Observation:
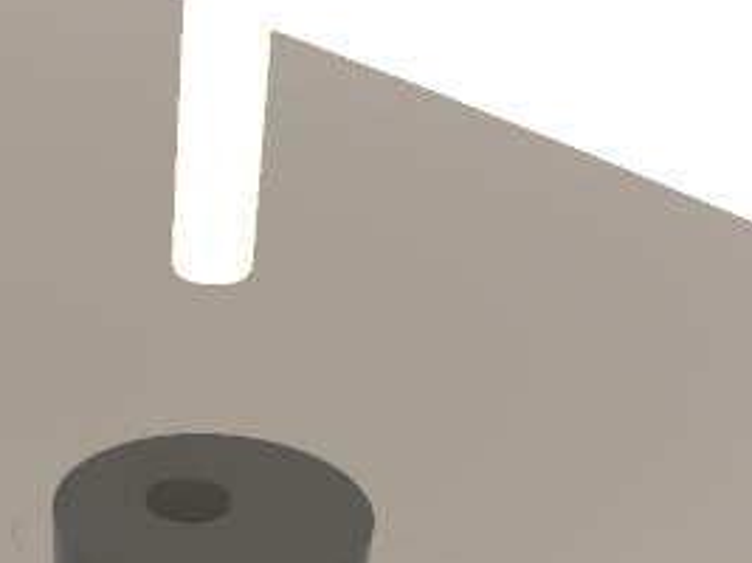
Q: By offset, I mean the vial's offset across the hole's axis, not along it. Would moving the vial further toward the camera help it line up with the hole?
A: Yes
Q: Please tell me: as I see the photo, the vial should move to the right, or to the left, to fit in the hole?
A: To the left
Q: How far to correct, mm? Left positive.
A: 1 mm
